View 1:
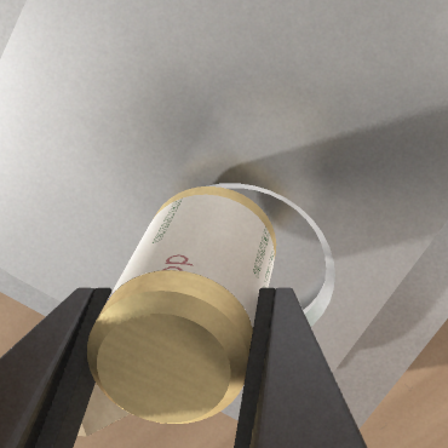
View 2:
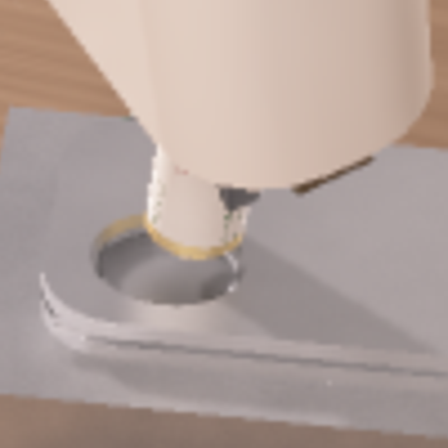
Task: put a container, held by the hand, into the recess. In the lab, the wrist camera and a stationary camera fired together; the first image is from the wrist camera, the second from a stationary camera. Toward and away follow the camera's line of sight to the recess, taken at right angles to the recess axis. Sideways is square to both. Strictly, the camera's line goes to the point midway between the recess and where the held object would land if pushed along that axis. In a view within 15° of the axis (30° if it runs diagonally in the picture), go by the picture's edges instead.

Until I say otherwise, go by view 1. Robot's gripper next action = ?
Tilt the container's back end 4° left and 3° away from the camera, pivoting on its leading end. Move the container 6.5 mm right and 5.4 mm away from the camera. Then slide it straight in.
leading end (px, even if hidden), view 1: [215, 237]
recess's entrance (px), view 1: [241, 268]
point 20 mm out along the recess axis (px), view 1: [207, 341]
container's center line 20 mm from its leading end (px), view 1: [188, 307]
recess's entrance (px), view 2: [168, 258]
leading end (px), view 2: [193, 232]
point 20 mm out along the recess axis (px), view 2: [175, 183]
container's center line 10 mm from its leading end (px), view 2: [199, 197]
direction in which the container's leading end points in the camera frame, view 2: [-0.14, 0.76, 0.64]
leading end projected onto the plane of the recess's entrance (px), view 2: [192, 241]
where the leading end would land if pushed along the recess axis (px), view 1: [219, 229]
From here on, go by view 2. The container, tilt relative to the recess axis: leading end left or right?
left
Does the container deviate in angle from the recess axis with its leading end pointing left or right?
left
